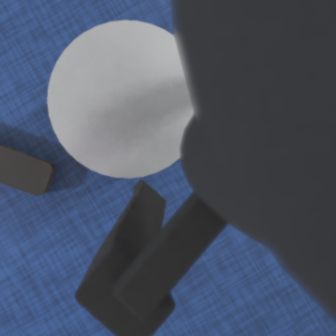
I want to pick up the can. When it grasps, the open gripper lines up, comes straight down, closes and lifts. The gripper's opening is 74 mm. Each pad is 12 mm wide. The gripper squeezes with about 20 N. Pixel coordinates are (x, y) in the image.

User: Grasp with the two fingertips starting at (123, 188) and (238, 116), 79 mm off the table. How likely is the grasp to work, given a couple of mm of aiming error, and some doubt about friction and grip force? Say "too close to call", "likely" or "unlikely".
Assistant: unlikely
